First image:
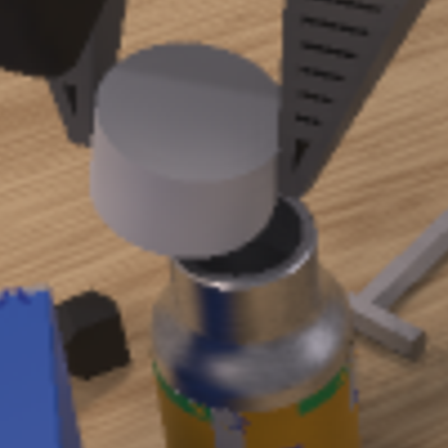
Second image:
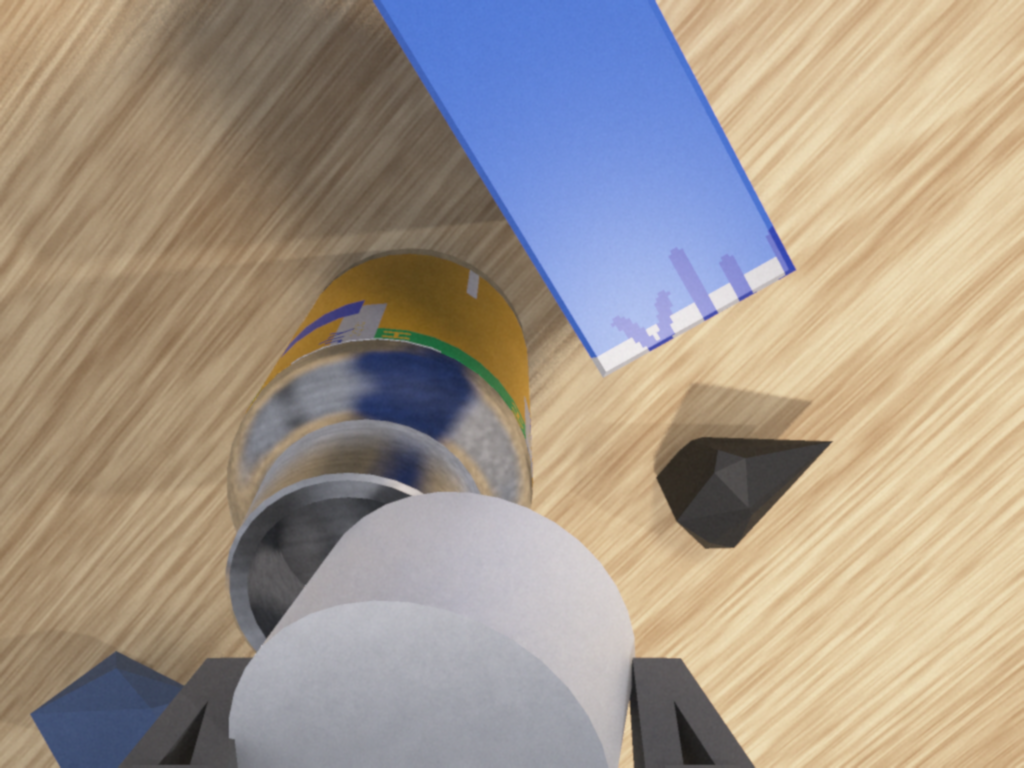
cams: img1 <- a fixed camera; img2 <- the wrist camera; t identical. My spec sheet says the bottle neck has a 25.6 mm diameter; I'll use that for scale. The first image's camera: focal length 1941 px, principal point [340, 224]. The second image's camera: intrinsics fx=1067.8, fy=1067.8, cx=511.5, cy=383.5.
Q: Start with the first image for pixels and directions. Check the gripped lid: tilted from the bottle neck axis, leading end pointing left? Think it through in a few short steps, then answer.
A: Leading end at [182, 188]
10 mm back along its center line: [188, 147]
If it were straight, that would be at [177, 144]
The difference has a component of 10.8 px right
At about 6.06 px/mm, that's 10.8 / 6.06 = 1.8 mm
Its rear end leans asin(1.8 / 10) = 10° that way, so its leading end points left
Answer: yes
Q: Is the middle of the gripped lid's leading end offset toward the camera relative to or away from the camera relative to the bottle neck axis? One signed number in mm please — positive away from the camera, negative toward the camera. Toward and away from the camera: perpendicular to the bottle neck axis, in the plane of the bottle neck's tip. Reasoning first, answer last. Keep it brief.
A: The first image: leading end at [182, 188], bottle neck at [241, 232]
The second image: leading end at [470, 639], bottle neck at [353, 592]
Let g be the gap along the axis, d the offset away from the first image's camera, and s the offset to the right in the first image
s ≈ -8.9 mm
In the first image it looks 8.4 mm out along the axis: 0.72 g + 0.69 d + 0.01 s = 8.4
In the second image it looks 11.9 mm across the axis (right is positive): 0.71 d - 0.71 s = 11.9
Solving: g = 4.3 mm, d = 7.9 mm
Answer: 7.9
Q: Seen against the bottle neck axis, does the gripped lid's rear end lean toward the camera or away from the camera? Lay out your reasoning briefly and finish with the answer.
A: Leading end at [182, 188]
10 mm back along its center line: [188, 147]
If it were straight, that would be at [177, 144]
The difference has a component of 3.8 px toward the camera
At about 3.99 px/mm, that's 3.8 / 3.99 = 1.0 mm
Its rear end leans asin(1.0 / 10) = 6° that way, so its leading end points away from the camera
Answer: toward
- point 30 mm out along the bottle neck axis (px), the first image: [226, 95]
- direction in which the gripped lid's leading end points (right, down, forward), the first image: [-0.15, 0.66, 0.74]
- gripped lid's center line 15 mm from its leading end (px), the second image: [427, 741]
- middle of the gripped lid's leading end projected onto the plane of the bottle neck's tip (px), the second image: [472, 615]
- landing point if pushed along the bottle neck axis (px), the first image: [185, 206]
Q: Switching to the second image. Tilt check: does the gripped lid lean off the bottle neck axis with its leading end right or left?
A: right
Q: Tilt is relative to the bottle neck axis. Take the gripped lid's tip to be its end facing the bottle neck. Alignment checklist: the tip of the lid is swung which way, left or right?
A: right
